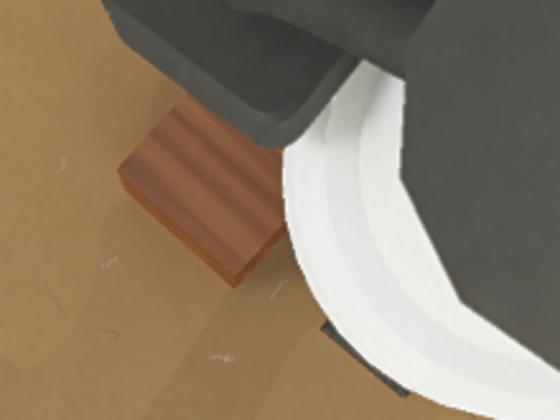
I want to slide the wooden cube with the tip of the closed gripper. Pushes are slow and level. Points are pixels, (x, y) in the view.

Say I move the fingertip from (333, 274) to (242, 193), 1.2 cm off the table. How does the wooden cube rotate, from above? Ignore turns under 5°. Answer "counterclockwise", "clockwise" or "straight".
straight
